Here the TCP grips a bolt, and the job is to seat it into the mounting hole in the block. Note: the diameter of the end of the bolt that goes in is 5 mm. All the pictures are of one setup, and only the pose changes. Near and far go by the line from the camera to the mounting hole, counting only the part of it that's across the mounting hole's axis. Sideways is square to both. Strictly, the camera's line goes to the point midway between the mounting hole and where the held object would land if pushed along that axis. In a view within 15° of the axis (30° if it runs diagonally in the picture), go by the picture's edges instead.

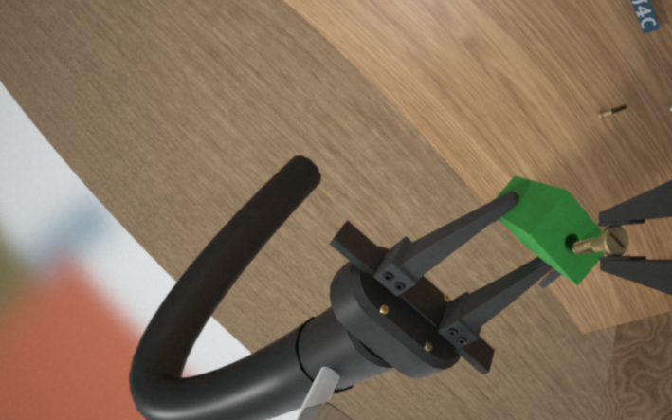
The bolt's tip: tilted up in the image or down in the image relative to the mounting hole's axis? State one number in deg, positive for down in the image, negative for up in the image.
14.5
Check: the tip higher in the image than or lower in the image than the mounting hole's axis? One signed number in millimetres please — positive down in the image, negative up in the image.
0.9
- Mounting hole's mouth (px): (573, 242)
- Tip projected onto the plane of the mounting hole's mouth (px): (576, 247)
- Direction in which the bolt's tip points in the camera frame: [0.24, 0.13, 0.96]

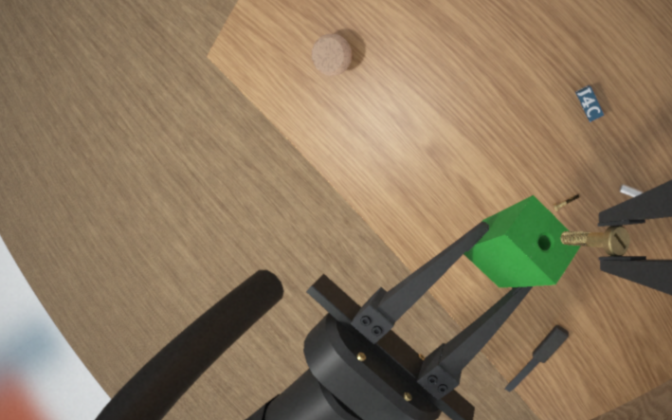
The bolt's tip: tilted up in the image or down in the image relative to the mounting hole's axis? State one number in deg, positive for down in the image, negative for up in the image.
-9.4
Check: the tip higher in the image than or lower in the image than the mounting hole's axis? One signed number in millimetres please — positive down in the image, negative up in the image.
0.2
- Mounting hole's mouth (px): (545, 242)
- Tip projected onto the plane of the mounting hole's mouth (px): (544, 243)
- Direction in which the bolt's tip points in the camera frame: [0.03, 0.00, 1.00]

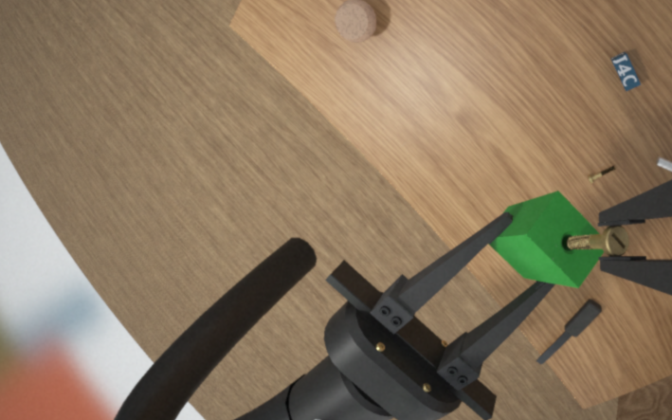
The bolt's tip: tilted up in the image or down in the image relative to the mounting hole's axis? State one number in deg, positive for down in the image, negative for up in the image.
0.0
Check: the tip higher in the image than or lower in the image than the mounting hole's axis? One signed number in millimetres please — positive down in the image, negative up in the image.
0.0
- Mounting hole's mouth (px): (570, 242)
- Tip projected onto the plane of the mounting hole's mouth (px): (570, 242)
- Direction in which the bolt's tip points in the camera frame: [0.15, 0.06, 0.99]

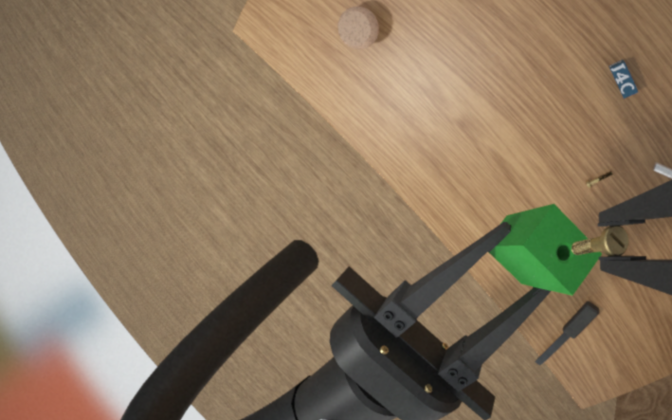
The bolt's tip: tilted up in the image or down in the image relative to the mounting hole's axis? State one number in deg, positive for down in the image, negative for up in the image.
4.0
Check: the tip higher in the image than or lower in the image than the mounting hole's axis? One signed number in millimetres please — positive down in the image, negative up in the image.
-1.7
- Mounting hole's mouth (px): (564, 252)
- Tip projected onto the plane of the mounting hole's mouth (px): (563, 248)
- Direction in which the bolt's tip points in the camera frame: [0.22, 0.13, 0.97]

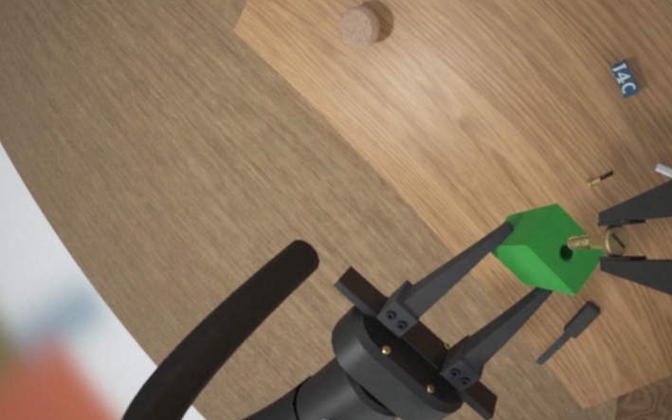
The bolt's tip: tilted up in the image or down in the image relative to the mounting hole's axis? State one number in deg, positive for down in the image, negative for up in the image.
0.0
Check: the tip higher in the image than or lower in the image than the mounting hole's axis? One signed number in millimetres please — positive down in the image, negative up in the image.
-3.7
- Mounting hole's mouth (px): (567, 252)
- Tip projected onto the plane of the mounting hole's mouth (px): (560, 243)
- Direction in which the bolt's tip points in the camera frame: [0.15, 0.06, 0.99]

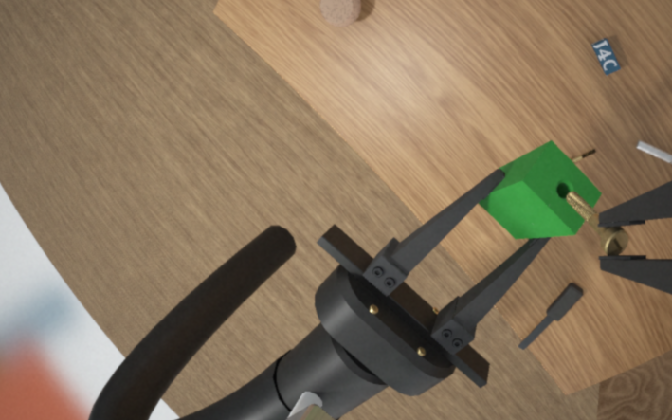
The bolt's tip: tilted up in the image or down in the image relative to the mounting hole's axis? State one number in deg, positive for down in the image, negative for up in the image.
-32.6
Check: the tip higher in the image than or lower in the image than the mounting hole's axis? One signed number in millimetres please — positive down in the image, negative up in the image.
3.0
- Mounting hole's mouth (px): (564, 190)
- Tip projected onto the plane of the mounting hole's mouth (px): (559, 199)
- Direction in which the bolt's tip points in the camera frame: [0.05, -0.49, 0.87]

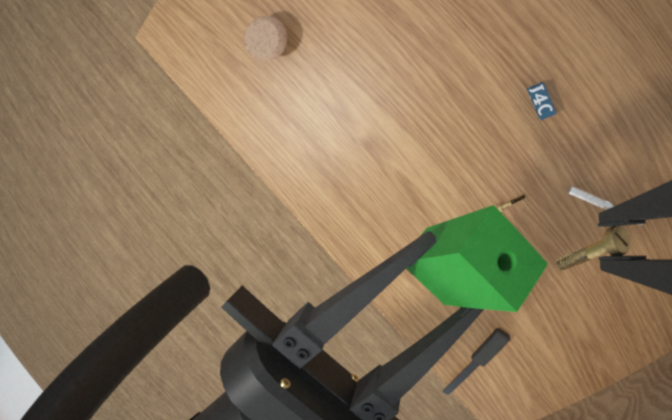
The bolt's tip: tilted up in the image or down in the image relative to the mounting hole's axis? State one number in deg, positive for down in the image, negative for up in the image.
10.4
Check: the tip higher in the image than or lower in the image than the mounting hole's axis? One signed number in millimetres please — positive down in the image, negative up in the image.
2.5
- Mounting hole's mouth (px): (507, 262)
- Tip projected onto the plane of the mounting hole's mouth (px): (559, 264)
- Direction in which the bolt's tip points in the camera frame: [-0.09, 0.31, 0.95]

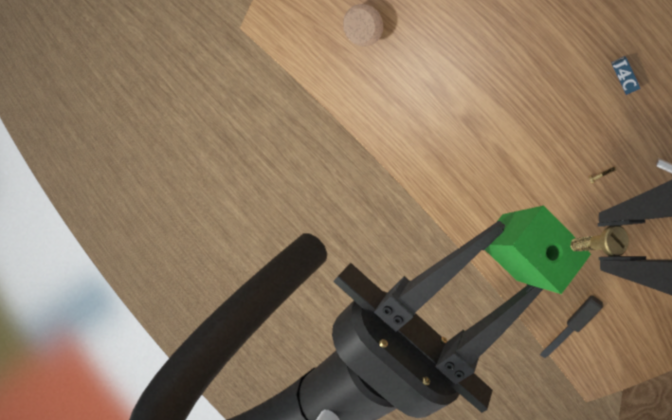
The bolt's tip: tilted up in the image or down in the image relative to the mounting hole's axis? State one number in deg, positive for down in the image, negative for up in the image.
2.6
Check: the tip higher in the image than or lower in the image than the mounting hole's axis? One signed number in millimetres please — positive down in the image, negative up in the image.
-3.6
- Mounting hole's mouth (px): (553, 252)
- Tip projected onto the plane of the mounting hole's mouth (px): (556, 244)
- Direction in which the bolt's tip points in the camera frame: [0.20, 0.09, 0.98]
